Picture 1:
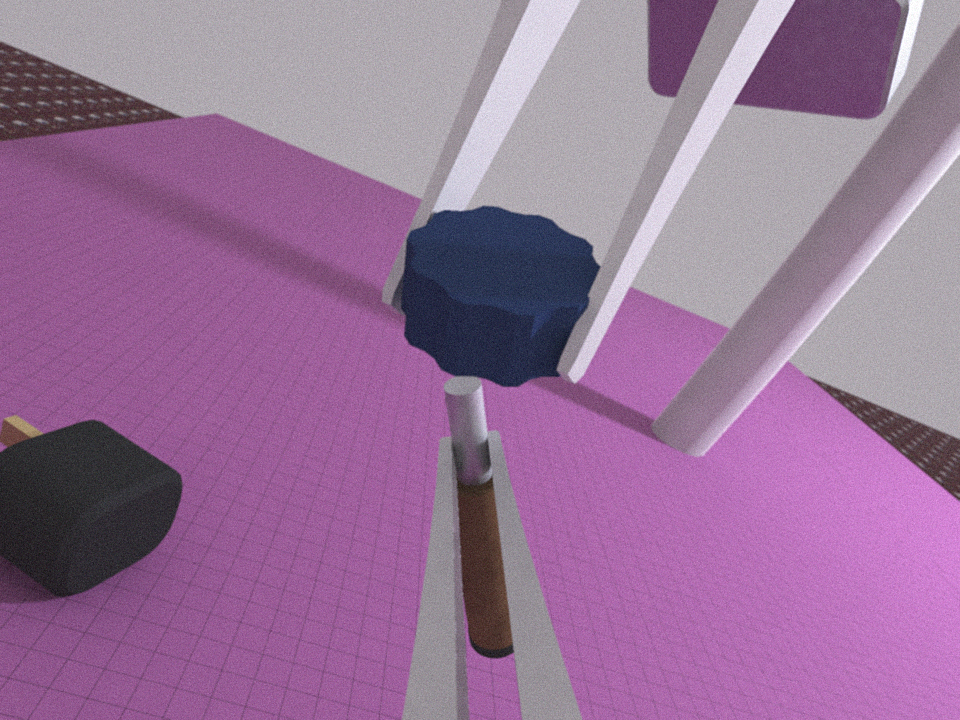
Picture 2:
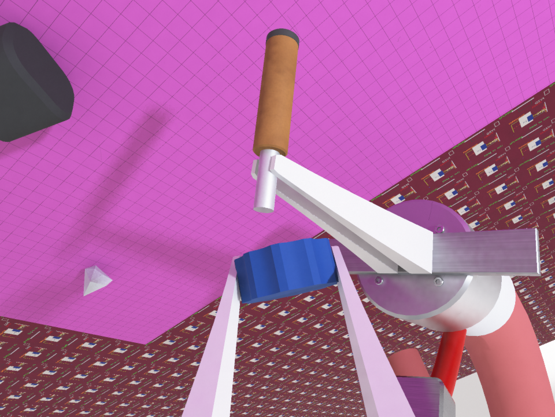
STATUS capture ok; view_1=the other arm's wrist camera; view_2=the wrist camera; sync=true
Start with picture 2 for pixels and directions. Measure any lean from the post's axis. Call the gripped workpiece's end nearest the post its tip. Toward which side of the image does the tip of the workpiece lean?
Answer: Left

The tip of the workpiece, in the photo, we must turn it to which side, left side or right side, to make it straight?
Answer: right

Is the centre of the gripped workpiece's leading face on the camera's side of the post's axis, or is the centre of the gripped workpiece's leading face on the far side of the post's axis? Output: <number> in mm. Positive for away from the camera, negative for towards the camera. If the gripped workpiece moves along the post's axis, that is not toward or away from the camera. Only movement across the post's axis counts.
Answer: -2

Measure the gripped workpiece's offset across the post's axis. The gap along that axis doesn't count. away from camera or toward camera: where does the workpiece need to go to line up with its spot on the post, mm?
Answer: away from camera, 2 mm

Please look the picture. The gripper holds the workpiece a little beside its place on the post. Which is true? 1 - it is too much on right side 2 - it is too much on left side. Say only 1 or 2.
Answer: 1

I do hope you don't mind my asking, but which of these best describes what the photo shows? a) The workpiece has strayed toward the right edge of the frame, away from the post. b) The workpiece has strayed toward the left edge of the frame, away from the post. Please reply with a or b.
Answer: a
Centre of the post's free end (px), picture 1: (462, 384)
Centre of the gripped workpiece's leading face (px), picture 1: (493, 323)
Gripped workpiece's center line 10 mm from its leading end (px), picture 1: (503, 274)
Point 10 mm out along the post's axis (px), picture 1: (455, 337)
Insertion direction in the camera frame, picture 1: [0.10, 0.87, 0.49]
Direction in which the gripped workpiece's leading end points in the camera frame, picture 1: [-0.14, 0.76, 0.64]
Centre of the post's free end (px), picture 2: (263, 210)
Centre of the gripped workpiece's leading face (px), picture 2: (282, 251)
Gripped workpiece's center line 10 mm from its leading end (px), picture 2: (288, 281)
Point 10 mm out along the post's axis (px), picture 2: (260, 238)
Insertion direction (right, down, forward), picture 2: [0.10, -0.96, 0.27]
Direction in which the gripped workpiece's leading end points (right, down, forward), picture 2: [-0.21, -0.94, 0.26]
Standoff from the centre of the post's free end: 14 mm
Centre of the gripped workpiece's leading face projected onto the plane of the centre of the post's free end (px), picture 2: (286, 211)
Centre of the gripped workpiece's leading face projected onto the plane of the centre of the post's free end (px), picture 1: (500, 391)
